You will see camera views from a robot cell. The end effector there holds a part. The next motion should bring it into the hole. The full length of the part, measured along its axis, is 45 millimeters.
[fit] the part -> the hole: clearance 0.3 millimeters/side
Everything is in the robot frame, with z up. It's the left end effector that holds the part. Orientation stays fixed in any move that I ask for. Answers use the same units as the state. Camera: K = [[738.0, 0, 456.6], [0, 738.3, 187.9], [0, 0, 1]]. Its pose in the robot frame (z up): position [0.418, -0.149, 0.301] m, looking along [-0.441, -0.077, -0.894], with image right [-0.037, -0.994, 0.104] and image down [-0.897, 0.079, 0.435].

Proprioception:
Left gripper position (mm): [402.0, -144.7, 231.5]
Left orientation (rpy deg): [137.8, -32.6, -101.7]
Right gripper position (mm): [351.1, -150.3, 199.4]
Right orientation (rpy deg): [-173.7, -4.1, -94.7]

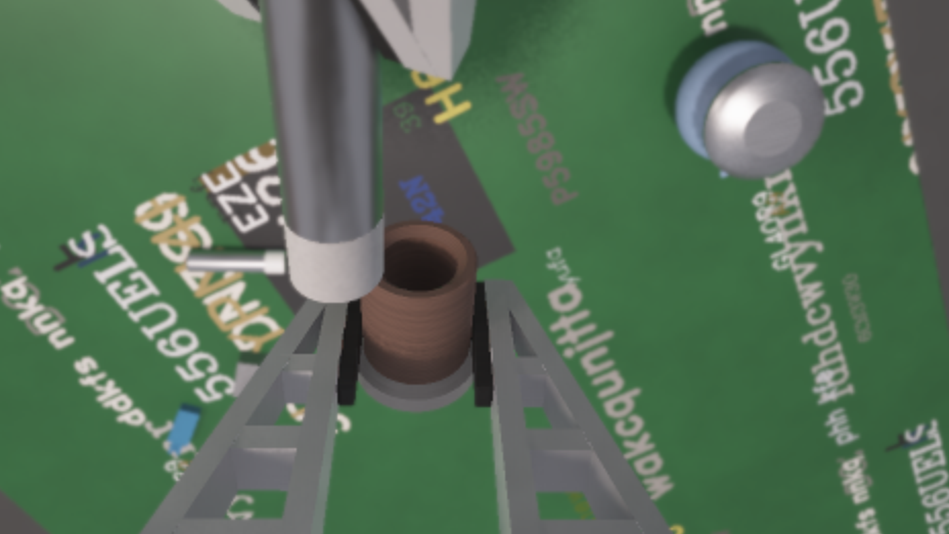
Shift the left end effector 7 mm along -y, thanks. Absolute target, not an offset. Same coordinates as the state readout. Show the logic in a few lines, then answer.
Now at [402.0, -144.7, 231.5]
Move by [0.0, -7.0, 0.0]
x: 402.0 + 0.0 = 402.0
y: -144.7 - 7.0 = -151.7
z: 231.5 + 0.0 = 231.5
Answer: [402.0, -151.7, 231.5]
